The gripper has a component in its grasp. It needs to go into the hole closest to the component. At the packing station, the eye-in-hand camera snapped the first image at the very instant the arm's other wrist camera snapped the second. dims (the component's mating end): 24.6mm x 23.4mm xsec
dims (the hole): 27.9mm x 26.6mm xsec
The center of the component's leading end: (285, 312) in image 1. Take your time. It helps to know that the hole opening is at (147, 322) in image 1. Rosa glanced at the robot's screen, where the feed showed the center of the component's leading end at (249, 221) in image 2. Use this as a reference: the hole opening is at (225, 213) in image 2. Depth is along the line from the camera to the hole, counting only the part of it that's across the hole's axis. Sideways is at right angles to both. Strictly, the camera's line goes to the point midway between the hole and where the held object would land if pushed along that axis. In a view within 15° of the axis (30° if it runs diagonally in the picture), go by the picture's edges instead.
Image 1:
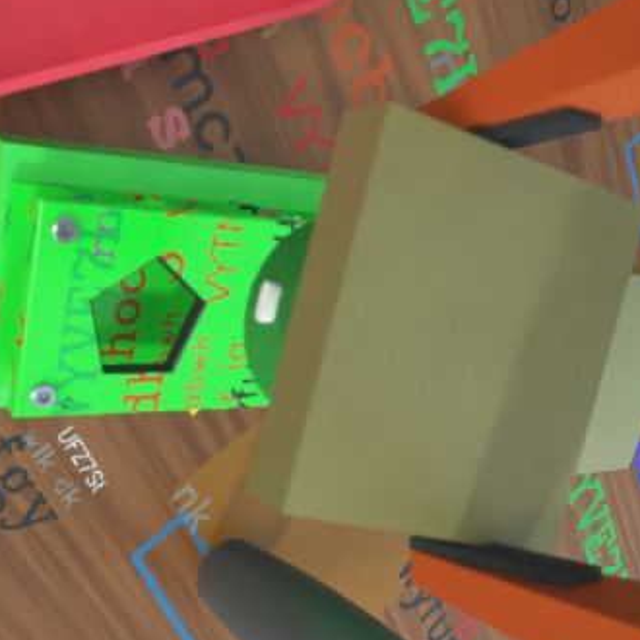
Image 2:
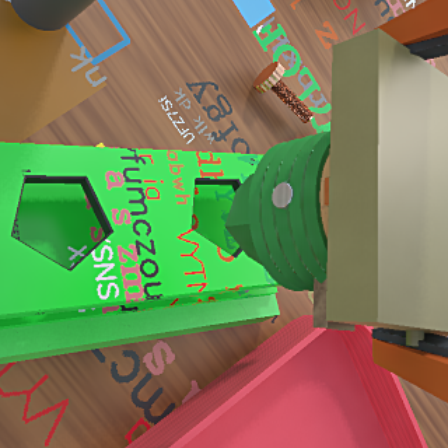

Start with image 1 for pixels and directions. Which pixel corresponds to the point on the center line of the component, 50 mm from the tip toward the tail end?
(452, 344)
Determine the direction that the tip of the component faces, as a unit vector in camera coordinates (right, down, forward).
[-0.37, -0.13, 0.92]
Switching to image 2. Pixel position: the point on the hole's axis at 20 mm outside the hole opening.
(262, 191)
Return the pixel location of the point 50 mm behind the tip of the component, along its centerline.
(419, 198)
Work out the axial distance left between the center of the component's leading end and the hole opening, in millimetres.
28.5 mm
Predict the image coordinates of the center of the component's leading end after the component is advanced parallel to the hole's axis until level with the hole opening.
(195, 251)
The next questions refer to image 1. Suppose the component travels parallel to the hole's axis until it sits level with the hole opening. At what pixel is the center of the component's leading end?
(214, 271)
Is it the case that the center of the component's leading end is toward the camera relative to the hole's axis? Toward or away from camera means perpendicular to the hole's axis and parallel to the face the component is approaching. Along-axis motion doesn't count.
no
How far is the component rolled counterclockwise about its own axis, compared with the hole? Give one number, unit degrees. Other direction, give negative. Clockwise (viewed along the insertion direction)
-11
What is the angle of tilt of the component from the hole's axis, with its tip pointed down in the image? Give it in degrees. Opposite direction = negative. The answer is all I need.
+8
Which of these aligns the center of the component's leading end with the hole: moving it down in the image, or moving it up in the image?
down
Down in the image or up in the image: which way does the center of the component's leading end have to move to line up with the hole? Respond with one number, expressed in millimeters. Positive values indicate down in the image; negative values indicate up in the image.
+17.8
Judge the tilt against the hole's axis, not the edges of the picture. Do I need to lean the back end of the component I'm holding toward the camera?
No.
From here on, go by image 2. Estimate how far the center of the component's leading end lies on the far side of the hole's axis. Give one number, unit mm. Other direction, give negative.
-18.4
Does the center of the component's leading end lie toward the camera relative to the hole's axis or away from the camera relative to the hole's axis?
toward
